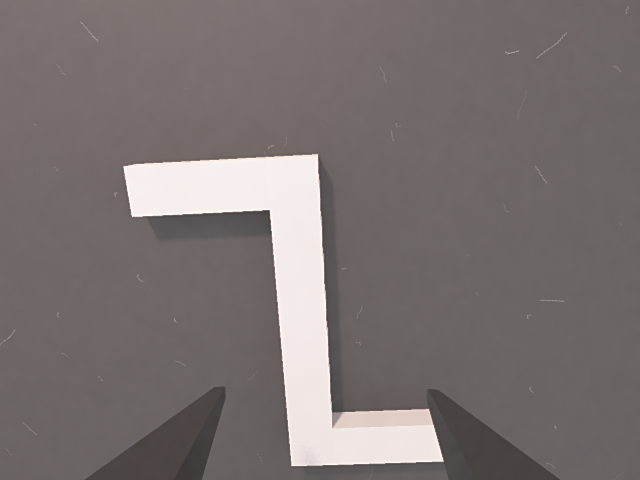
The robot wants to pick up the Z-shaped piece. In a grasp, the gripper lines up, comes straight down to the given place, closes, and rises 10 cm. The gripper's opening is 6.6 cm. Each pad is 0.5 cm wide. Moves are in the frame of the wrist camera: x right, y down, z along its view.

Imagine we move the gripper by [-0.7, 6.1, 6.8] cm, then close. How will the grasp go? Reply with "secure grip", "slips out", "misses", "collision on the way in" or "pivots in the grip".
misses

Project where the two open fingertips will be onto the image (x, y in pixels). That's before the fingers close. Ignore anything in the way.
[242, 466] and [378, 468]

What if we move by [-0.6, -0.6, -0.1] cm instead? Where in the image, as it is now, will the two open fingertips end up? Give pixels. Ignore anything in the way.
[206, 374] and [409, 376]

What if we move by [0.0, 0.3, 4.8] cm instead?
[249, 361] and [399, 362]

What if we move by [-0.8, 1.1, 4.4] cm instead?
[228, 380] and [381, 382]

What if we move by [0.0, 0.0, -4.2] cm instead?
[184, 456] and [473, 460]

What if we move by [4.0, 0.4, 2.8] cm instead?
[343, 378] and [512, 380]

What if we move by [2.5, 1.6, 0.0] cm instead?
[301, 440] and [503, 443]
